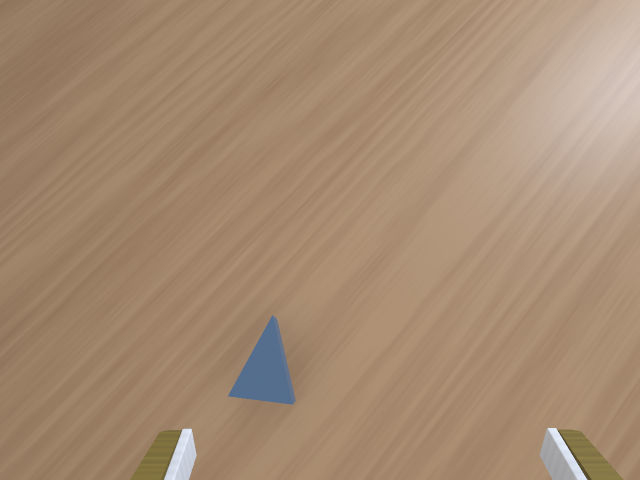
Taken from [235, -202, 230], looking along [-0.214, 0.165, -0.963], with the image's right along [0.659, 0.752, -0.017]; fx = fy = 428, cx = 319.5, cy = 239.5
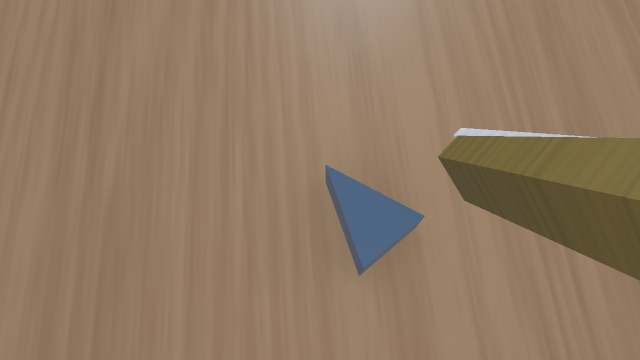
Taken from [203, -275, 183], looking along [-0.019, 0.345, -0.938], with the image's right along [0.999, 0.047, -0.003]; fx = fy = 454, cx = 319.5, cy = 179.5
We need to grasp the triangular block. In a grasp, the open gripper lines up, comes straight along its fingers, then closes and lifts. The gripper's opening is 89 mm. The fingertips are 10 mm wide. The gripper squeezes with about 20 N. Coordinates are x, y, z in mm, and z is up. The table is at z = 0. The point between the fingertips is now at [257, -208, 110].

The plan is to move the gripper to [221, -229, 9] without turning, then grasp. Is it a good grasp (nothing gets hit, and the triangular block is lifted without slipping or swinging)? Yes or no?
Yes

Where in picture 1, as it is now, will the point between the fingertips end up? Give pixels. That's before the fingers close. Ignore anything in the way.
[267, 376]

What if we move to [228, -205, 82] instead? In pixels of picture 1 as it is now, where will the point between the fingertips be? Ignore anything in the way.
[307, 348]

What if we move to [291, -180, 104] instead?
[531, 467]
